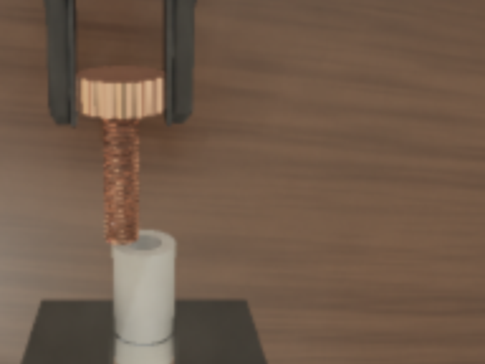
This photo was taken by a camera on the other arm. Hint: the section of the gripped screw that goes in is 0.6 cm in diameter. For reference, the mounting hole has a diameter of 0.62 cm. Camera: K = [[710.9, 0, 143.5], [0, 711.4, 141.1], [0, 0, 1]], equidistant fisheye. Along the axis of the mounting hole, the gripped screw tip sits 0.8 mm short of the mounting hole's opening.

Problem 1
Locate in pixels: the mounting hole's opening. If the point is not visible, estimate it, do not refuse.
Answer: (143, 242)
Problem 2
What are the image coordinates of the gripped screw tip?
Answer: (122, 238)
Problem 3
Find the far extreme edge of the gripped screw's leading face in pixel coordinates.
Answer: (122, 231)
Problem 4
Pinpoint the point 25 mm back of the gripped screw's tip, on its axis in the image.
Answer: (120, 93)
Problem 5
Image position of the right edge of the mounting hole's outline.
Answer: (162, 242)
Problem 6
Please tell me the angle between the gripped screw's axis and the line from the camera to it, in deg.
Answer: 65°
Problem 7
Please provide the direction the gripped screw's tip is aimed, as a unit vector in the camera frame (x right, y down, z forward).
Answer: [0.00, 0.96, 0.29]
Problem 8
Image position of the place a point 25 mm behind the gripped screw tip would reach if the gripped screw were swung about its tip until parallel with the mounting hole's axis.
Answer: (120, 93)
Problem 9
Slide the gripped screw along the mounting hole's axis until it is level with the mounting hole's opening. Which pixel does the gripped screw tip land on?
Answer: (122, 242)
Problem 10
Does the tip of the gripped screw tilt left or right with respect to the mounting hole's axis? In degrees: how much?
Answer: 0°
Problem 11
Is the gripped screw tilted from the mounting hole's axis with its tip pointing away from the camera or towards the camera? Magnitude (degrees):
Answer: 0°
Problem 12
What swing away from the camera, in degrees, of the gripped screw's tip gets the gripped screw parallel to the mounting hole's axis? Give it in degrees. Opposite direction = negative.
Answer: 0
